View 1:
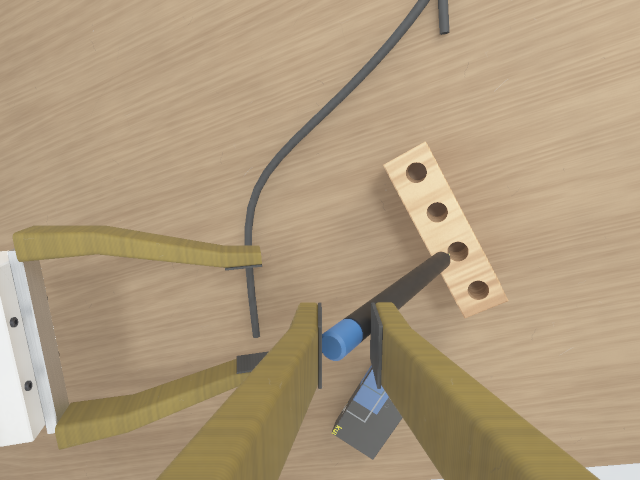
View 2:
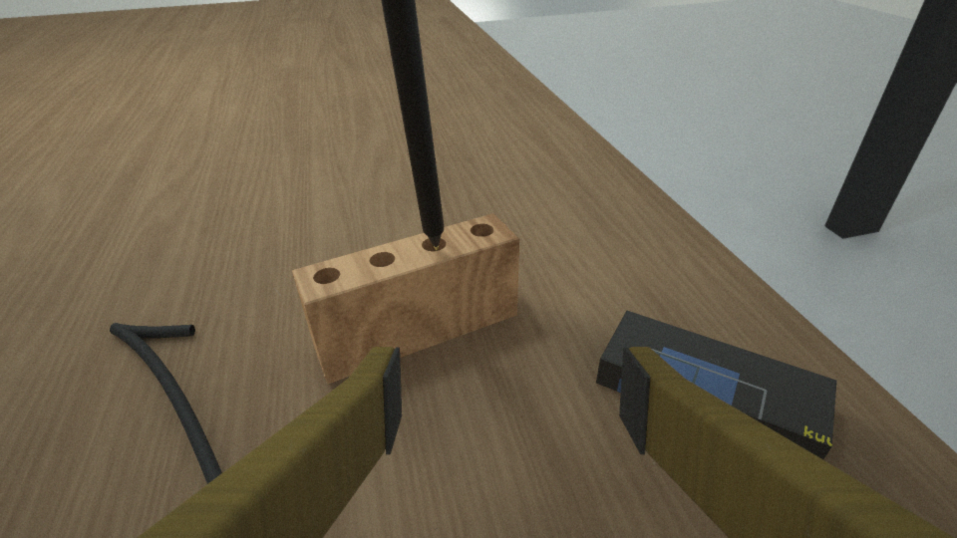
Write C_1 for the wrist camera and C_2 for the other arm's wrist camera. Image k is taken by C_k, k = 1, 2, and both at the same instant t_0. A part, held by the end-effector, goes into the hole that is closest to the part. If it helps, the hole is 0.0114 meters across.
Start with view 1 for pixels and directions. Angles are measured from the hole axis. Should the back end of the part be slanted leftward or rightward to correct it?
It should be slanted rightward.
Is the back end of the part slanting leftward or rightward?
It slants leftward.
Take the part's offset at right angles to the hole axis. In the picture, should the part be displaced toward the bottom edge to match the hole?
No
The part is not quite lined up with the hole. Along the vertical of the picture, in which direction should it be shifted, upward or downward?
Upward
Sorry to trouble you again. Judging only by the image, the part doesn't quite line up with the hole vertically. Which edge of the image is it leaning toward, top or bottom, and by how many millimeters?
Bottom, 1.9 mm
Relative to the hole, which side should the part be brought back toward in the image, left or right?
Right
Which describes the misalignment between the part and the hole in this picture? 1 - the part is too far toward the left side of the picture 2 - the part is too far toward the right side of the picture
1
